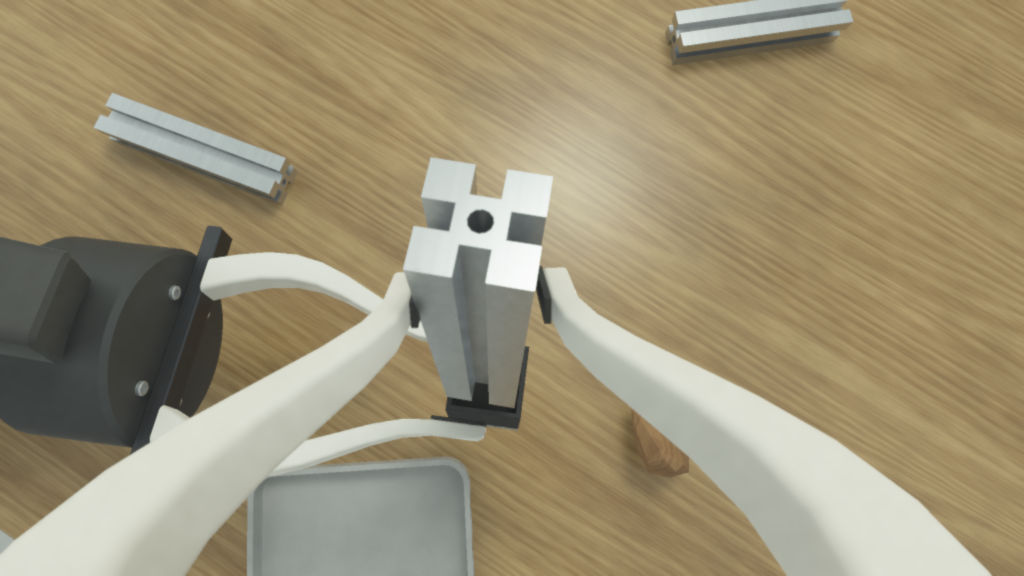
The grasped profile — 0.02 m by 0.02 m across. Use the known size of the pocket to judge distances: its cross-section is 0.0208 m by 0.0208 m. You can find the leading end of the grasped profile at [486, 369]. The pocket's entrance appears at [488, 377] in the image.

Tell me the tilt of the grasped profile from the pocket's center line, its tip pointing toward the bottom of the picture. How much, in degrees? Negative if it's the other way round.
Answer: 1
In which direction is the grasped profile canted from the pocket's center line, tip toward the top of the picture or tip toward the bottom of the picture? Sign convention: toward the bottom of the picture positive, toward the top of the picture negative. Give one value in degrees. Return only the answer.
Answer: 1
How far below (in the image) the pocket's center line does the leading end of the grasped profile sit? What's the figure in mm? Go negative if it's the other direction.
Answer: 1
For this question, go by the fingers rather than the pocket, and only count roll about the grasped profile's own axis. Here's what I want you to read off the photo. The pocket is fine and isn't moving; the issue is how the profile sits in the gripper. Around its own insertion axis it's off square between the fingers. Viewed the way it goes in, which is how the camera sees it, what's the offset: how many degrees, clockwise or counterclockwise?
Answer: 12 degrees clockwise
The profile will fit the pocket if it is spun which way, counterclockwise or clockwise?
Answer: counterclockwise
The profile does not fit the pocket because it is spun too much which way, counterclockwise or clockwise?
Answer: clockwise
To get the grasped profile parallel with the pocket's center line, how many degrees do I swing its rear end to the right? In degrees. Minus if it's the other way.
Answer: 0
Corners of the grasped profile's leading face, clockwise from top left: [459, 331], [524, 342], [514, 408], [446, 396]
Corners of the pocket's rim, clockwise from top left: [461, 342], [524, 350], [516, 413], [450, 405]
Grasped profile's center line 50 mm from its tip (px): [484, 314]
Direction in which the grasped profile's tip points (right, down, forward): [-0.03, 0.36, 0.93]
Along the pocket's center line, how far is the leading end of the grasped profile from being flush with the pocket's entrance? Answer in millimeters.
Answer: Hard to tell when looking along the axis: roughly 4 to 25 mm. A side view would help.
